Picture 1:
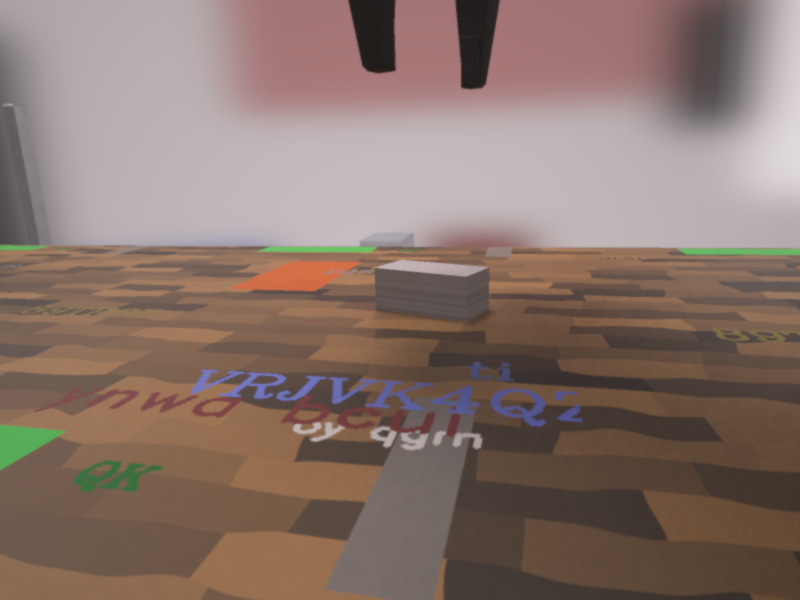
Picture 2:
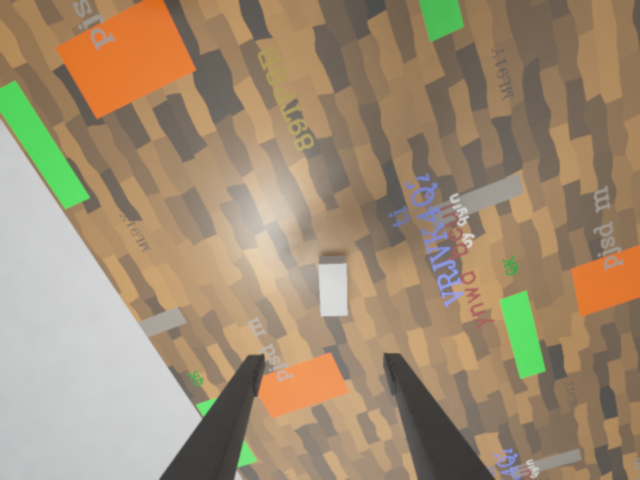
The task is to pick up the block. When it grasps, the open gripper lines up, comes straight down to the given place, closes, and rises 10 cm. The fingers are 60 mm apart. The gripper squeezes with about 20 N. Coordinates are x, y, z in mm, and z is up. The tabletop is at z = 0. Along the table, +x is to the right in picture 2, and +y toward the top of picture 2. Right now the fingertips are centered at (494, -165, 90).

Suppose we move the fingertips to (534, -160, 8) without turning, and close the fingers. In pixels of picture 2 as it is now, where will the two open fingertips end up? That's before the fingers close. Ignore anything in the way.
(335, 283) and (413, 282)

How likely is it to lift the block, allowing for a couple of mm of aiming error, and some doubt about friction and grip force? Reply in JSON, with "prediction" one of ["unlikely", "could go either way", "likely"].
{"prediction": "unlikely"}
